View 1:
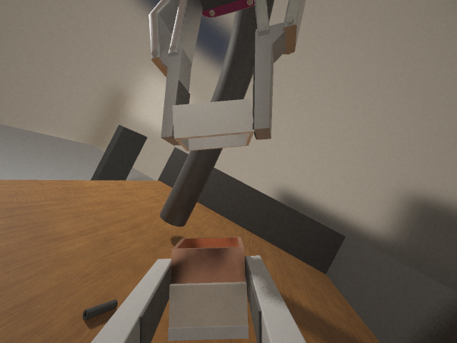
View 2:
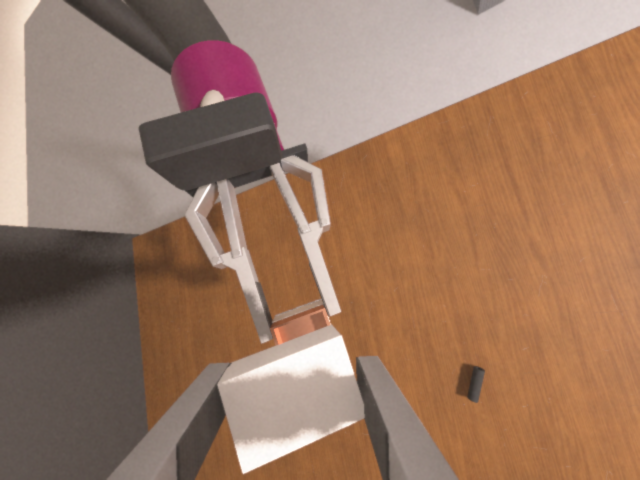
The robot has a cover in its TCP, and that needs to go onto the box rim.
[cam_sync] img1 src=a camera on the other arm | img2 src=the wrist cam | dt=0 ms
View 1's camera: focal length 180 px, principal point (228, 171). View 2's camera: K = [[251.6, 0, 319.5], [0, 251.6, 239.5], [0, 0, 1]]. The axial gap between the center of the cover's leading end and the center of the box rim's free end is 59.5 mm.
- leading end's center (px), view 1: (216, 142)
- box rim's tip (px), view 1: (210, 242)
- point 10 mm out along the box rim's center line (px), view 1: (209, 224)
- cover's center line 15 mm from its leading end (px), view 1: (214, 119)
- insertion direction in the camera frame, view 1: [0.02, 0.99, -0.11]
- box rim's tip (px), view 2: (303, 335)
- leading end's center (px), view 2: (293, 377)
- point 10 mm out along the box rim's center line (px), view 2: (303, 339)
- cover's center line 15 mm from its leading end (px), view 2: (294, 394)
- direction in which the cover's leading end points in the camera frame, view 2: [-0.14, 0.12, 0.98]
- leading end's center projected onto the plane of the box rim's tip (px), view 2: (296, 337)
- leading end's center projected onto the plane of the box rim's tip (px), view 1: (217, 242)
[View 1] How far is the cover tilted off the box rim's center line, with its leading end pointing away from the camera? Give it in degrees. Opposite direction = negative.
-1
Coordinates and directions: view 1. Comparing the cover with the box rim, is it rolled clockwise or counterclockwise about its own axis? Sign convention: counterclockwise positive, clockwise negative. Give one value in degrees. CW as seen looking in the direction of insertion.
-1
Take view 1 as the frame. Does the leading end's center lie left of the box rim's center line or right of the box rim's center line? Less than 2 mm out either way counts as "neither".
right
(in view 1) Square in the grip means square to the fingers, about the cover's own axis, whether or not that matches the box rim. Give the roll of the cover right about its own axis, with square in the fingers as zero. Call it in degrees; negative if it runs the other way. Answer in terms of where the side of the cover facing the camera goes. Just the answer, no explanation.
+17
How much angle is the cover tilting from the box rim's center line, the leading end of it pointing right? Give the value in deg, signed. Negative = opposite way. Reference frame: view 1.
+4
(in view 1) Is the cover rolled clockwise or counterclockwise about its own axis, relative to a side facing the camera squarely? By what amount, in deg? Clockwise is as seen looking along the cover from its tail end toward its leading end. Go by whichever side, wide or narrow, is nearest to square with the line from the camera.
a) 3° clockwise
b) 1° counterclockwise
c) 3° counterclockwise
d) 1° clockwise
a
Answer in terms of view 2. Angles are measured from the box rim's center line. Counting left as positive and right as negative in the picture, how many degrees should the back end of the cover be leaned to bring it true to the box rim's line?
4°
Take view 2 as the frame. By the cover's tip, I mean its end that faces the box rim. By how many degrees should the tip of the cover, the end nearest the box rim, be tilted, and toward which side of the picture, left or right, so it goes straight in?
4° to the right
